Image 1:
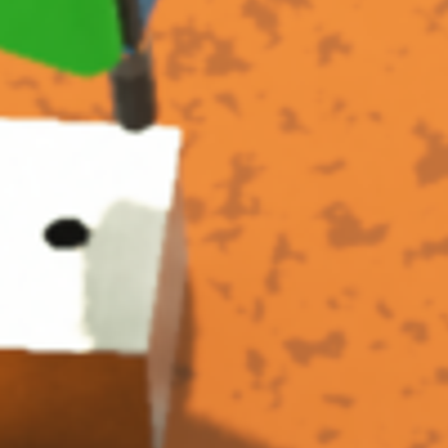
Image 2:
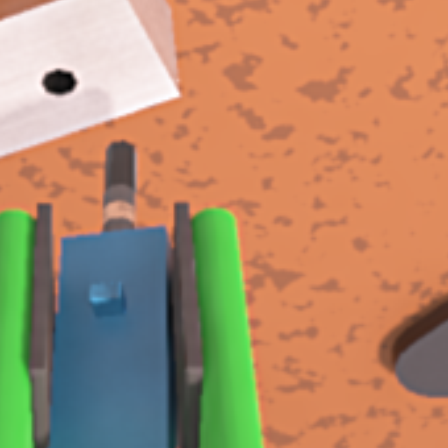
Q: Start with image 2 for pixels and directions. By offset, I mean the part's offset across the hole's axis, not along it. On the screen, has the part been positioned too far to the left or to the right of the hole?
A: It has been positioned too far to the right.
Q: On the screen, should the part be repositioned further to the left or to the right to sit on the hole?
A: It should be repositioned further to the left.
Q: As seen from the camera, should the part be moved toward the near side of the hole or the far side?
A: near
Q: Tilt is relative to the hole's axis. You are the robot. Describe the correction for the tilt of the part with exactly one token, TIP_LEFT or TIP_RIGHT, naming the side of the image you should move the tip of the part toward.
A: TIP_LEFT
